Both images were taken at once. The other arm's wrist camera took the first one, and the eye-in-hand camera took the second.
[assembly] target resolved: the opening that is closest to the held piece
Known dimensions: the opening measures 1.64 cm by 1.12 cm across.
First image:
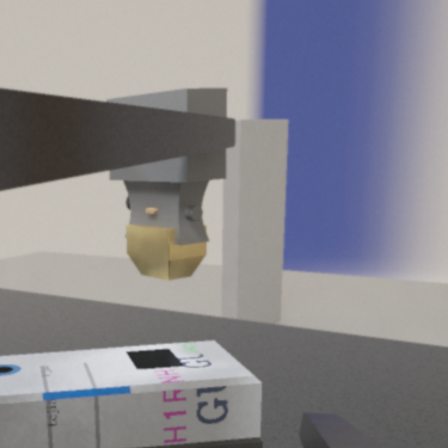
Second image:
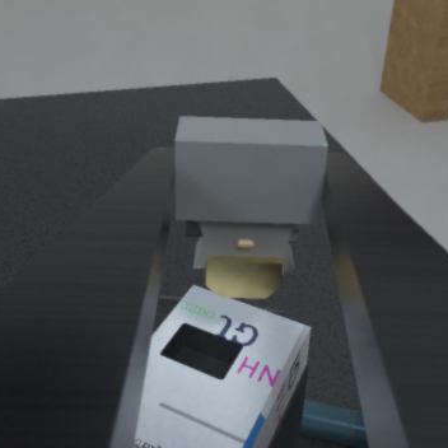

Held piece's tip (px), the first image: (165, 275)
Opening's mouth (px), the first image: (153, 358)
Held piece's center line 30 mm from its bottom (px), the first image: (163, 131)
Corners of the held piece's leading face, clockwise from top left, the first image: (141, 274), (164, 271), (191, 276), (168, 280)
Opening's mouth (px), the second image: (202, 350)
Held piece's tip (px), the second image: (242, 287)
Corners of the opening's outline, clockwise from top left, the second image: (183, 322), (244, 345), (222, 381), (158, 354)
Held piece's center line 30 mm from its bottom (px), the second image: (249, 164)
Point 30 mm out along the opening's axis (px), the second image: (203, 245)
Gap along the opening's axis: 21.4 mm
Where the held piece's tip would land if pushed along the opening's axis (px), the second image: (238, 360)
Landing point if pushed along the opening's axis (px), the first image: (167, 368)

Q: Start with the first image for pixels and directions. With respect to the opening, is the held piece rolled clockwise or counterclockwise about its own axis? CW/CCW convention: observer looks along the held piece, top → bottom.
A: Counterclockwise

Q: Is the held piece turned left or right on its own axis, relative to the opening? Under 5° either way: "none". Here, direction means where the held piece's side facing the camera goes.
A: Right

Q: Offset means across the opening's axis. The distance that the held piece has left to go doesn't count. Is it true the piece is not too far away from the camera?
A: Yes

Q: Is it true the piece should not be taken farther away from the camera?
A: No

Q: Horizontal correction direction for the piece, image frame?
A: left

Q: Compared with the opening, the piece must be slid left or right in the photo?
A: Left

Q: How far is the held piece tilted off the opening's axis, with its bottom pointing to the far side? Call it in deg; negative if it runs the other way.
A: 0

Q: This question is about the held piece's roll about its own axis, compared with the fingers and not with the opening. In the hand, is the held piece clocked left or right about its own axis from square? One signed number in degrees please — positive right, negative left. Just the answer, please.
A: 0
